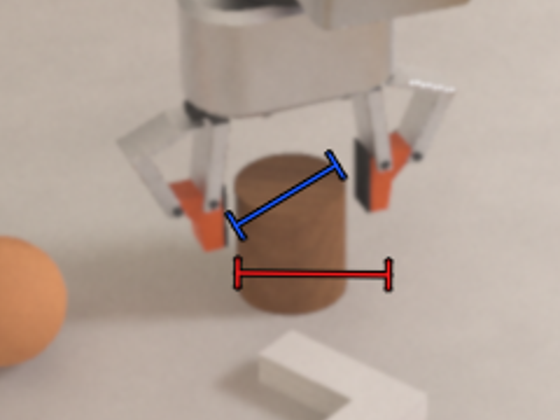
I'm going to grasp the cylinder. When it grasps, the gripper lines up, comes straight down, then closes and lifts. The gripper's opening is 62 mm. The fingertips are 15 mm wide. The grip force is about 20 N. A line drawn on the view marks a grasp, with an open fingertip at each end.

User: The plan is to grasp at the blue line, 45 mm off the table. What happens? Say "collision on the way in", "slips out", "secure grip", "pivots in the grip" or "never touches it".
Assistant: secure grip
